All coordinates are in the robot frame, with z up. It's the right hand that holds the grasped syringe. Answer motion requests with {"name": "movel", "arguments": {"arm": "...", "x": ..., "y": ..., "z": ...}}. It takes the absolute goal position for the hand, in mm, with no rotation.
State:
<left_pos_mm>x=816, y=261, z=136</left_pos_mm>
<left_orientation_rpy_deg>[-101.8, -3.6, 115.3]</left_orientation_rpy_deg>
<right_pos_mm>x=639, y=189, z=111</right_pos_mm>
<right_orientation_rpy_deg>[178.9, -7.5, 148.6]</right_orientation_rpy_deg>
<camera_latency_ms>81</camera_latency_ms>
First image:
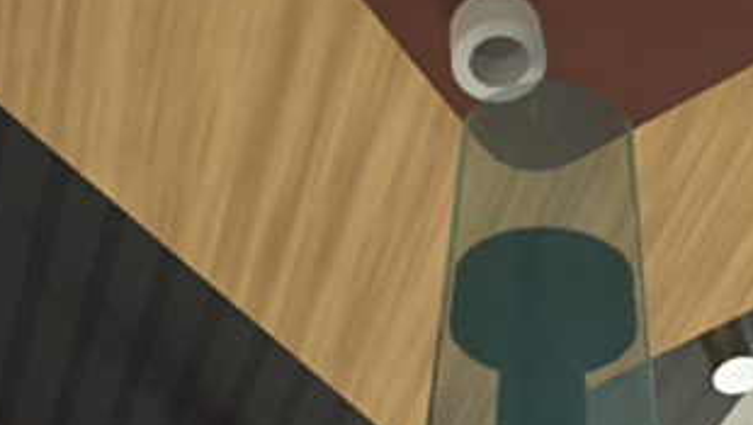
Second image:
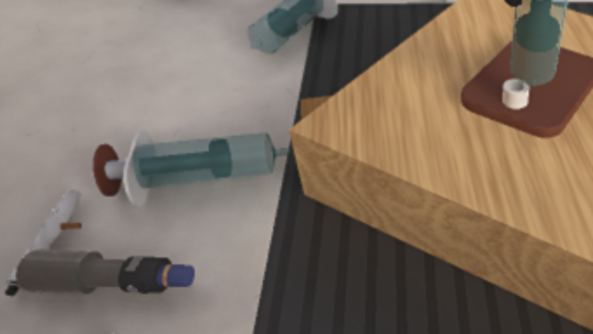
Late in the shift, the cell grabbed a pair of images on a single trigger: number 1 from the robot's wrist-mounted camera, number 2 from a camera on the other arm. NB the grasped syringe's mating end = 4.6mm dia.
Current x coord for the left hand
816

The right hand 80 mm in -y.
{"name": "movel", "arguments": {"arm": "right", "x": 639, "y": 109, "z": 111}}
